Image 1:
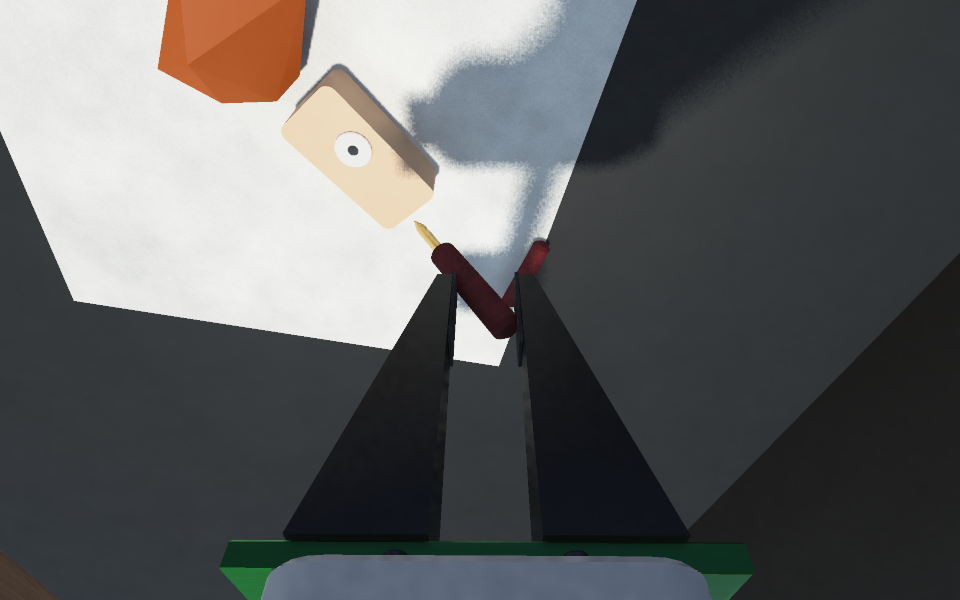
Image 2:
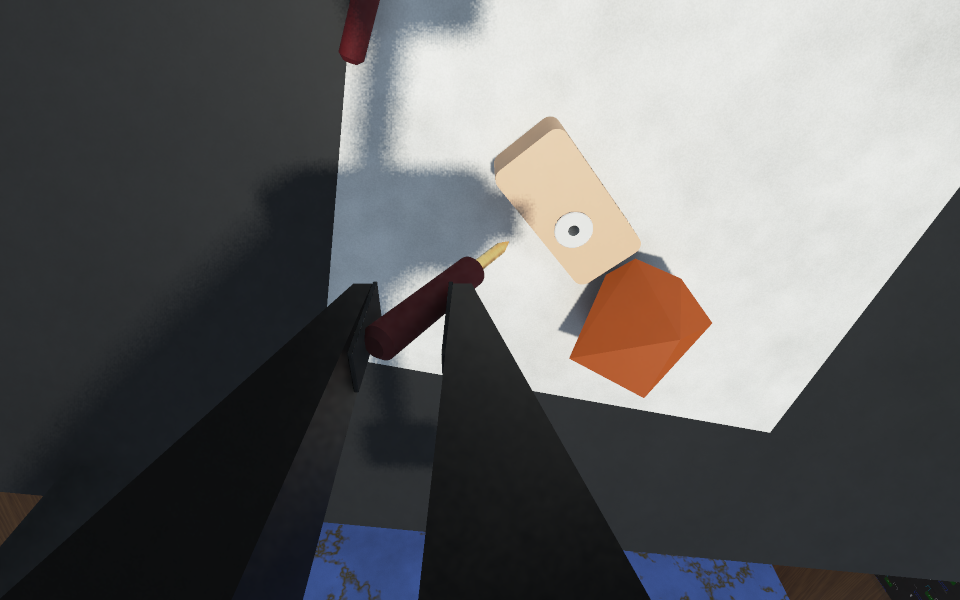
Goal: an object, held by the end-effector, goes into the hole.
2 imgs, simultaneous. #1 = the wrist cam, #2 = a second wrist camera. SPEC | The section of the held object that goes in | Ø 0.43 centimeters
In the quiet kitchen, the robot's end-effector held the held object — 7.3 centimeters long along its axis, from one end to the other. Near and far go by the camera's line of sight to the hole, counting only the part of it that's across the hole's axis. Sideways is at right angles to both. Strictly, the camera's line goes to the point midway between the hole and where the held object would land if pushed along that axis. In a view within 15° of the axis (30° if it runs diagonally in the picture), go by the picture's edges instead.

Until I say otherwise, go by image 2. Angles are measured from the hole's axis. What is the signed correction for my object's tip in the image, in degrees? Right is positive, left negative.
-29°

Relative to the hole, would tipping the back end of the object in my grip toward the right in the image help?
Yes

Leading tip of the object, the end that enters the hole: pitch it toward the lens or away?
Toward the lens

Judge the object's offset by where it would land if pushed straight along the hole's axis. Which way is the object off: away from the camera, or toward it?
toward

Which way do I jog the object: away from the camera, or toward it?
away

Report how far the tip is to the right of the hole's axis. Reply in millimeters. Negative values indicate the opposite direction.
-25.9

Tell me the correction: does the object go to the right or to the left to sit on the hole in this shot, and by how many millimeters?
To the right, 25.9 millimeters
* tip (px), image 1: (414, 221)
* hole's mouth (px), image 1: (353, 150)
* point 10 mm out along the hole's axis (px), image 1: (348, 160)
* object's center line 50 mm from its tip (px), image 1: (473, 289)
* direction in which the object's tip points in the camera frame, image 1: [-0.50, -0.59, 0.64]
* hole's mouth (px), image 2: (573, 230)
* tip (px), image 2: (508, 242)
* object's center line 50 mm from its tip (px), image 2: (427, 305)
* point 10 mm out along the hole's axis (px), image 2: (577, 240)
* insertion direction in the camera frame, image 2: [0.00, -0.54, 0.84]
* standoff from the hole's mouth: 38.9 mm
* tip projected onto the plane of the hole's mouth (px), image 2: (503, 202)
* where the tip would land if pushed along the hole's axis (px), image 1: (423, 176)
